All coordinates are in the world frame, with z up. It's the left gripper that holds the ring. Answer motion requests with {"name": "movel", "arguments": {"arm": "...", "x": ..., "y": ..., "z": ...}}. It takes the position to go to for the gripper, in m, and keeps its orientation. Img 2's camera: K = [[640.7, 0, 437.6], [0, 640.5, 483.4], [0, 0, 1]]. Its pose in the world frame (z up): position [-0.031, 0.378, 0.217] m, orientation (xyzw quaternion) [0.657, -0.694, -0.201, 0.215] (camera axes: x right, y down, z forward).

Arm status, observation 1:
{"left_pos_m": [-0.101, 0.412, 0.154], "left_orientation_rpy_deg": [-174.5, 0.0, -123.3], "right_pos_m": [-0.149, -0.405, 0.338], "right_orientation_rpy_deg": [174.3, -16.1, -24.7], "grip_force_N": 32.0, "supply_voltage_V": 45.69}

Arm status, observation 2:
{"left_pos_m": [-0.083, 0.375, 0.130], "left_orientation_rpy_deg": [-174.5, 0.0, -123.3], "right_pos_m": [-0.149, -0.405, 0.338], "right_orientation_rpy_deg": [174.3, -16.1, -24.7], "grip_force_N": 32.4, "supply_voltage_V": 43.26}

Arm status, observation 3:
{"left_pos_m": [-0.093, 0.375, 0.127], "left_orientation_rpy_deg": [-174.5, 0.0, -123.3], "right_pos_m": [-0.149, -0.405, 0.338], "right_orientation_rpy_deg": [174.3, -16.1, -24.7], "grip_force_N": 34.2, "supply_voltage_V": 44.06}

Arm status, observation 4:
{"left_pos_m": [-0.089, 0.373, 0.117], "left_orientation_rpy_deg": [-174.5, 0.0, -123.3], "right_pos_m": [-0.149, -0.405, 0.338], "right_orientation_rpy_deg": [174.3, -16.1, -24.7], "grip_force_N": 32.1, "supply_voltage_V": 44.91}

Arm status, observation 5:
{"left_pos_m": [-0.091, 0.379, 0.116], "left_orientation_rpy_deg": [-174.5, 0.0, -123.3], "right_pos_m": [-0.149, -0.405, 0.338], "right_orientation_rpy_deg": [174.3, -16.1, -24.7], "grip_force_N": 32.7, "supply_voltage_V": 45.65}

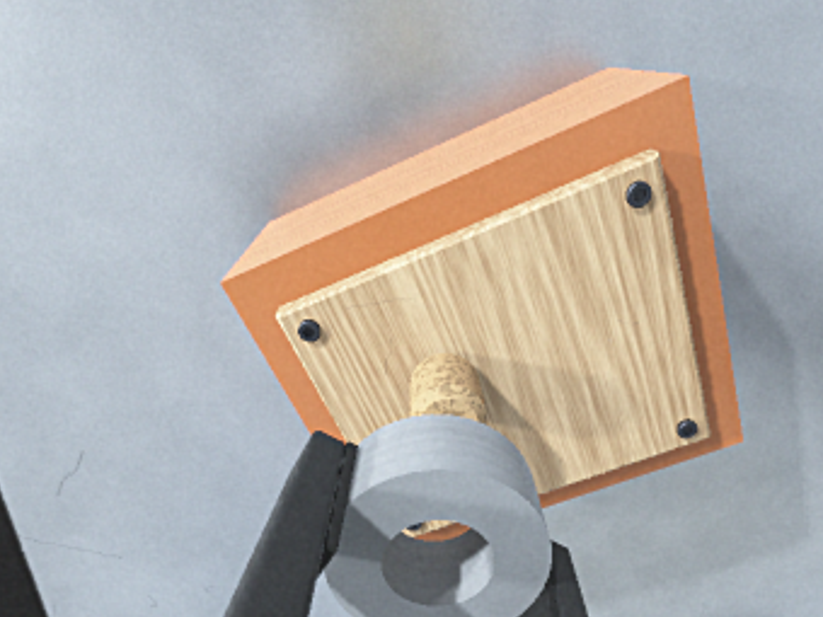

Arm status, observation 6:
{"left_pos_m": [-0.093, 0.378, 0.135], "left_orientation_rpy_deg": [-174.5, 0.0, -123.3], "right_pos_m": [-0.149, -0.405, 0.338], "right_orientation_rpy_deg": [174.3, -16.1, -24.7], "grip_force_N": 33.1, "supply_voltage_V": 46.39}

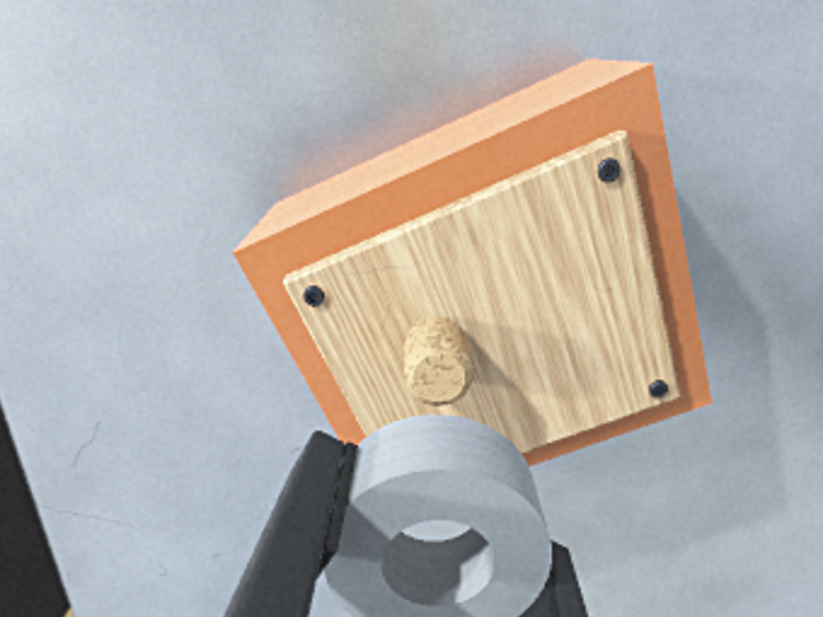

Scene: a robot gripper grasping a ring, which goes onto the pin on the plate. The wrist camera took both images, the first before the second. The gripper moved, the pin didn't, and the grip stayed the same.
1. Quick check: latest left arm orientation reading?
[-174.5, 0.0, -123.3]
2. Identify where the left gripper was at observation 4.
[-0.089, 0.373, 0.117]
